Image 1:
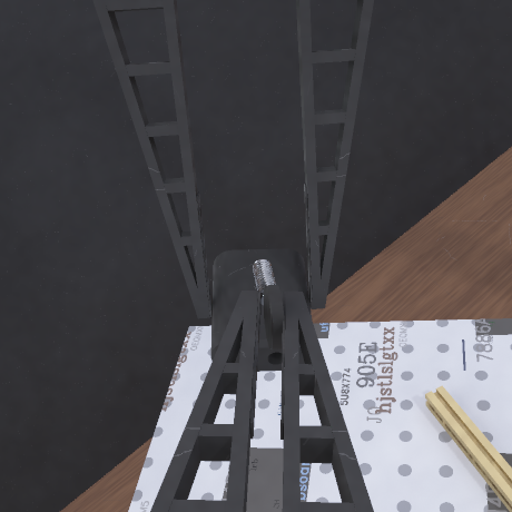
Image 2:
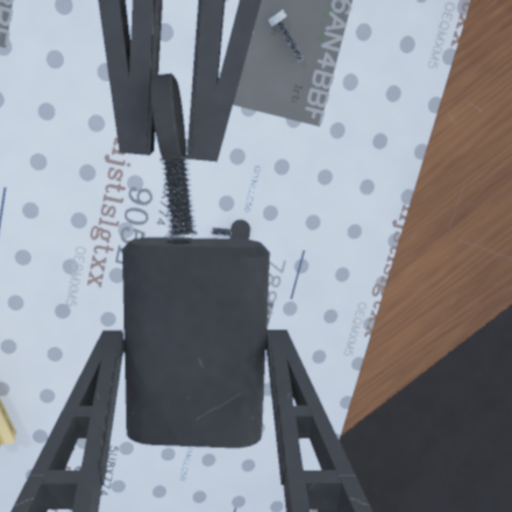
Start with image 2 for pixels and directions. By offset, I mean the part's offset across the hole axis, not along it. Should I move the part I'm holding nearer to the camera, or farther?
I should move it farther.
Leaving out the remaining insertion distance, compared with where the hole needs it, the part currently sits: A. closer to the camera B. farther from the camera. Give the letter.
A
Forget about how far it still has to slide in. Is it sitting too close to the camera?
Yes
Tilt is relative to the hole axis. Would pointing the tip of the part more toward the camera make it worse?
Yes
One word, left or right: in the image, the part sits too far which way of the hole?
right
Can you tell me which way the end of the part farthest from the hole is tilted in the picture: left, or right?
Left
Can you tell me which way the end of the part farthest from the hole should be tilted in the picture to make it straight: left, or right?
Right
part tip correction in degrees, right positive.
-7
